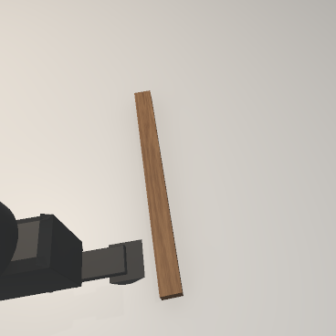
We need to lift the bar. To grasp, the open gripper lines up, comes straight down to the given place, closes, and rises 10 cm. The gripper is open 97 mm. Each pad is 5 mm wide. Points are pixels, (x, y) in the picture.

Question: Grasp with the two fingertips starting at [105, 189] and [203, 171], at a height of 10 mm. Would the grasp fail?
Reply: No
